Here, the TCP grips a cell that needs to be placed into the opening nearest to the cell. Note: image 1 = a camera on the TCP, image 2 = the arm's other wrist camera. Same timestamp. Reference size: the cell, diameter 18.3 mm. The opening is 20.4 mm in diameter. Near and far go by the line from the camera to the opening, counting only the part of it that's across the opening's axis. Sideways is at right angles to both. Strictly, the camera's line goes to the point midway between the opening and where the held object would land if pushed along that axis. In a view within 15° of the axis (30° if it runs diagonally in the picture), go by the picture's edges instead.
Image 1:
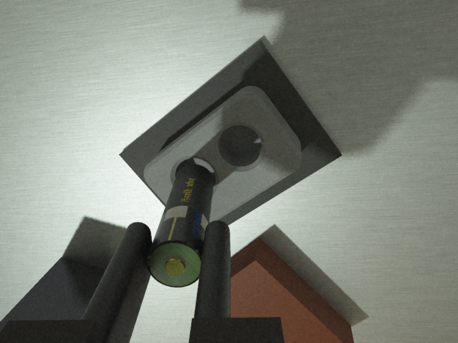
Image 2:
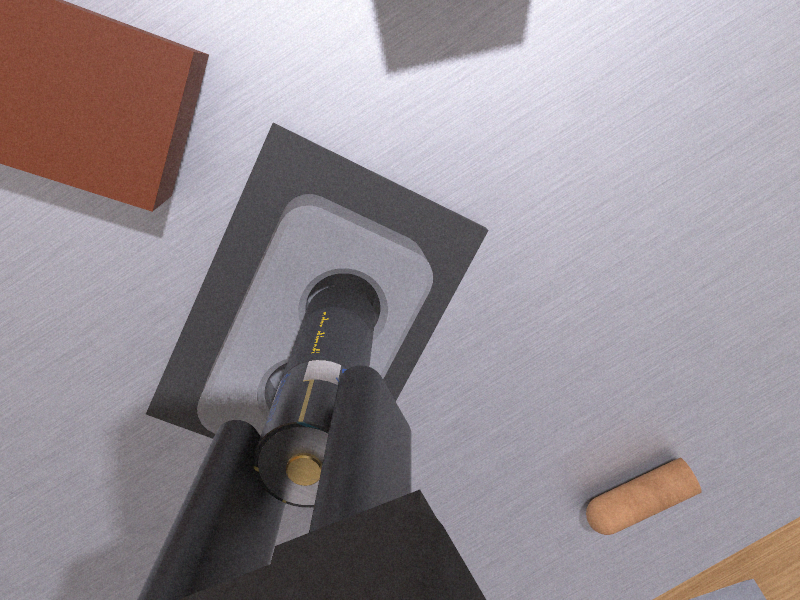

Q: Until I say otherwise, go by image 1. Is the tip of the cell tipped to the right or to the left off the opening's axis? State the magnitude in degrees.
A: 7° left
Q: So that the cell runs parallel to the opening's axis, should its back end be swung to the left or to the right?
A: Left
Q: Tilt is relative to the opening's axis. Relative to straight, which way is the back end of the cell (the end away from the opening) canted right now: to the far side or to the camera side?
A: Camera side
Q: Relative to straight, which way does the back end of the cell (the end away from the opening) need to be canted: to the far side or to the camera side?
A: Far side
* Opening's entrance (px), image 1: (194, 179)
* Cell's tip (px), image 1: (194, 181)
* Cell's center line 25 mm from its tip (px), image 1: (189, 206)
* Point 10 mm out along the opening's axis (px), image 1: (189, 187)
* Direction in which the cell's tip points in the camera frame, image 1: [0.01, -0.38, 0.92]
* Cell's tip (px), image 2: (340, 317)
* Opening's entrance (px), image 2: (343, 311)
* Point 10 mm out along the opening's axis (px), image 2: (344, 324)
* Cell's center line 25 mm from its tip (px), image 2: (330, 361)
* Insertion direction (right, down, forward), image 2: [-0.11, -0.32, 0.94]
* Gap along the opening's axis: 0.0032 m
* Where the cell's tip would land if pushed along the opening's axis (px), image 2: (340, 313)
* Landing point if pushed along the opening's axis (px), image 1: (196, 178)
